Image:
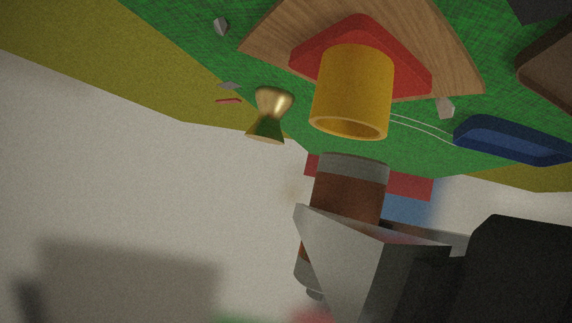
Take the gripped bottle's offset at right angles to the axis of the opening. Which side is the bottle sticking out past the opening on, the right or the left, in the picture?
right
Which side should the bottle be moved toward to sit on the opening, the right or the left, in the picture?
left
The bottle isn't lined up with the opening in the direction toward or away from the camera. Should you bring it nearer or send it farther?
Farther
